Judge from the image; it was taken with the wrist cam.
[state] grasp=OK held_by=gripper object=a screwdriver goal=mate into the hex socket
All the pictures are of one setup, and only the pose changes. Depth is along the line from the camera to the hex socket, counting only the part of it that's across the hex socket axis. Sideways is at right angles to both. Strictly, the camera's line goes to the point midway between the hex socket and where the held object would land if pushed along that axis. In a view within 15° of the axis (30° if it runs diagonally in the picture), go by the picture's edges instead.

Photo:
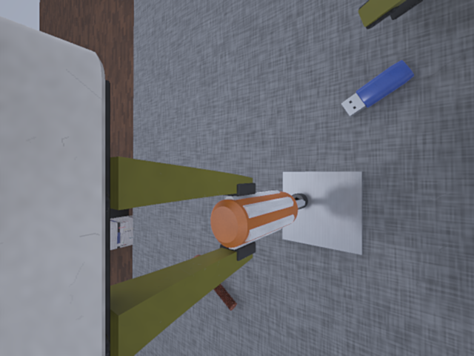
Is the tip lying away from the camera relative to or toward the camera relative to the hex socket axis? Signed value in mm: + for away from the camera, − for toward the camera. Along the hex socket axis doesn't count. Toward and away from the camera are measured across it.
-5.4
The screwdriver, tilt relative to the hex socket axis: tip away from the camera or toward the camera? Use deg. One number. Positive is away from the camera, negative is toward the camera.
0
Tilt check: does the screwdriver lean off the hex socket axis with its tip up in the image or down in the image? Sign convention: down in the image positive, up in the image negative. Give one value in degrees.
-1
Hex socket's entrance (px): [296, 201]
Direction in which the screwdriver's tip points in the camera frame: [0.61, 0.00, 0.79]

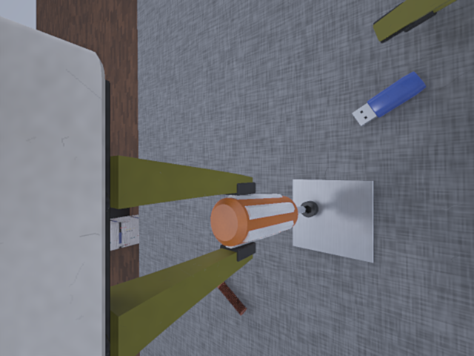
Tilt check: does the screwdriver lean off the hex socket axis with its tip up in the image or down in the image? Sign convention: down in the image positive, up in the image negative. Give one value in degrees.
3
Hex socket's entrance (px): [307, 209]
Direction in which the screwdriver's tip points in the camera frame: [0.61, 0.07, 0.79]

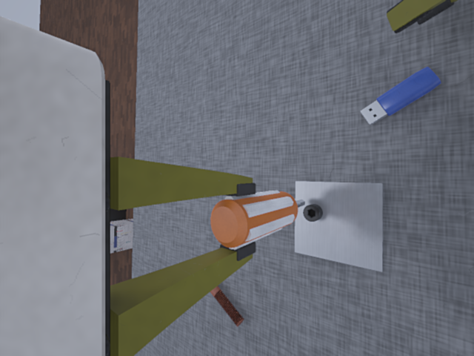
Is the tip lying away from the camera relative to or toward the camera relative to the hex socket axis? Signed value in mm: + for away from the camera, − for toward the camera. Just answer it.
4.4
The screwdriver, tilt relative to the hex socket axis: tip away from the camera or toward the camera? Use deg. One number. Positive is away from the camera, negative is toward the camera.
-1
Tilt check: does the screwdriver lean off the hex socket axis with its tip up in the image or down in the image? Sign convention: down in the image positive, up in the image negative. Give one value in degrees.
-2
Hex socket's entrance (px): [311, 213]
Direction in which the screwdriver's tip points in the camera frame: [0.61, 0.00, 0.79]

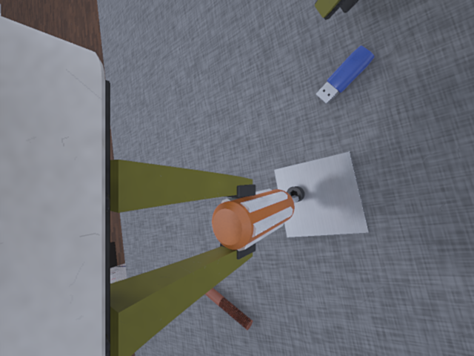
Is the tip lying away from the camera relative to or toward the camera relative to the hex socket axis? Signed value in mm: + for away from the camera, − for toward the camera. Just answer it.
-1.1
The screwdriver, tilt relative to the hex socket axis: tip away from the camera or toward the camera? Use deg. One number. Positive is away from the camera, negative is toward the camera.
0
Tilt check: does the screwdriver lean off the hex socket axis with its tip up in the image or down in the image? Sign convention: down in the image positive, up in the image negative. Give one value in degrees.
-3
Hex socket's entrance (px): [293, 194]
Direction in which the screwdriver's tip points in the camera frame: [0.55, -0.04, 0.84]

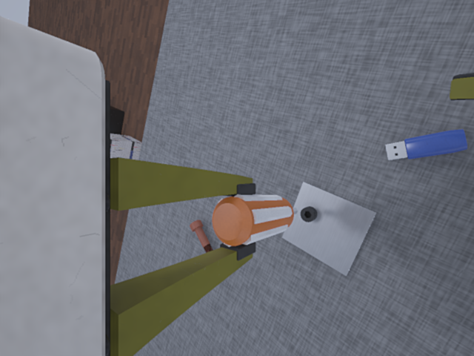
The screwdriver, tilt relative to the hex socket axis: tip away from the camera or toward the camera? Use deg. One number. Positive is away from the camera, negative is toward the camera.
5
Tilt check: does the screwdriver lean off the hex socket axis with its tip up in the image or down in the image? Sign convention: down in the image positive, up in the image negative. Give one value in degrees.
4
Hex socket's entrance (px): [307, 214]
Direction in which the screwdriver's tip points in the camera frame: [0.54, 0.09, 0.84]

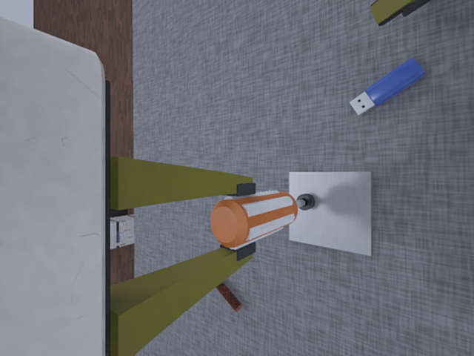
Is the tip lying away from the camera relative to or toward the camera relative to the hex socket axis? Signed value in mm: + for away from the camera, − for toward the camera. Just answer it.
0.0
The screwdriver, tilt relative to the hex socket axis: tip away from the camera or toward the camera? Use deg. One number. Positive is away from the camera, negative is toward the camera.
0
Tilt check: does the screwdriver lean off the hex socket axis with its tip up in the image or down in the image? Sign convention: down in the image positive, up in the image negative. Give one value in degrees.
0
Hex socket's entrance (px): [303, 202]
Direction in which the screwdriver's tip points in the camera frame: [0.61, 0.00, 0.79]
